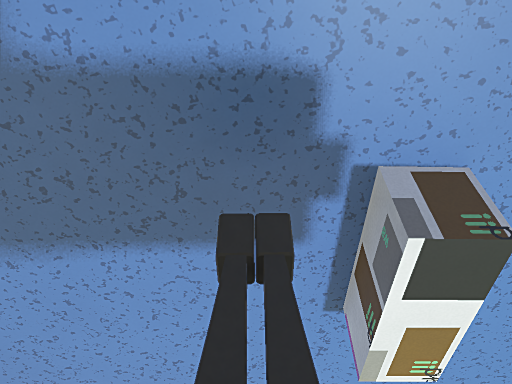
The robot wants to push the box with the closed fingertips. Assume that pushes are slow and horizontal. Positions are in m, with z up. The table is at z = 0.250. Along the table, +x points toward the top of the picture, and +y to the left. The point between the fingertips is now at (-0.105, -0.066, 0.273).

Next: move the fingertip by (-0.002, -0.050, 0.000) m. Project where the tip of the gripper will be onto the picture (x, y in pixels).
(442, 232)

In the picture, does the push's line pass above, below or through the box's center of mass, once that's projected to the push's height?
Above it

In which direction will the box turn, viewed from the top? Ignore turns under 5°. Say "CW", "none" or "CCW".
CW
